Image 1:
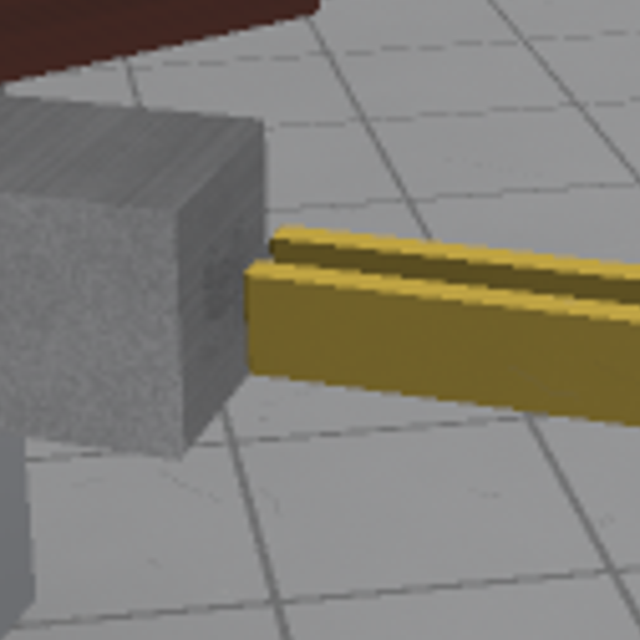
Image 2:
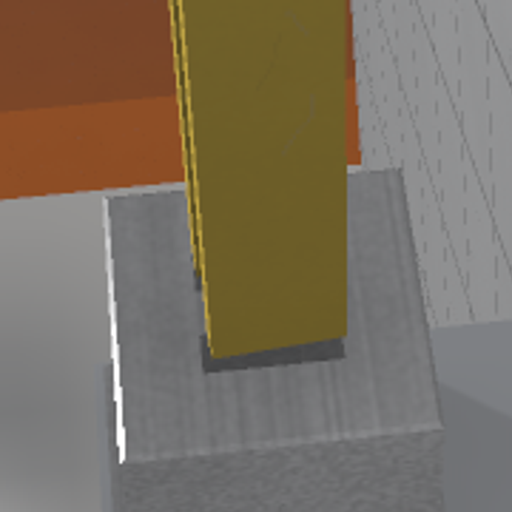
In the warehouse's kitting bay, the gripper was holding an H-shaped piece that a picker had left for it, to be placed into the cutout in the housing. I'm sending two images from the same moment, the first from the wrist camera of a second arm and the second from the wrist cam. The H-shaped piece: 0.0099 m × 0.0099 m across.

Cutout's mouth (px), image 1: [225, 285]
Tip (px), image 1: [261, 298]
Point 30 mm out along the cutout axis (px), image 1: [554, 325]
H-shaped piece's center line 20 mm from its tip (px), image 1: [481, 325]
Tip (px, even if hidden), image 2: [268, 294]
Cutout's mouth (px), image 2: [267, 306]
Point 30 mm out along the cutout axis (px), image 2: [254, 56]
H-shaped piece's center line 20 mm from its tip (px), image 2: [260, 130]
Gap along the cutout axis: 4.0 mm
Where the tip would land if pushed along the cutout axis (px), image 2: [269, 324]
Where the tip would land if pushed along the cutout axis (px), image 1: [219, 293]

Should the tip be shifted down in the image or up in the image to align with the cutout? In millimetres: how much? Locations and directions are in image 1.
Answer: Up, 0.7 mm

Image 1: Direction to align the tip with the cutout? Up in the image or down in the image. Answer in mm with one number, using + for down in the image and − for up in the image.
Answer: -0.7

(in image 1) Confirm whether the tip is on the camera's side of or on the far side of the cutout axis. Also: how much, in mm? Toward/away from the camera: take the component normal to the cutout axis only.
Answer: Camera's side, 1.5 mm

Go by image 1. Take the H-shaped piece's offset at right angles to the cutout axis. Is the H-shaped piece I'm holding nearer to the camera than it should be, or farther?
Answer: It's nearer than it should be.

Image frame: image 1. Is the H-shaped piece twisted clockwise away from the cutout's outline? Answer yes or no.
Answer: No

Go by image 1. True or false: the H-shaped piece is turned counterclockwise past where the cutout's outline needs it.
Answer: True

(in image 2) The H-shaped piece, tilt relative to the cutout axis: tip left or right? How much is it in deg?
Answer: 0°
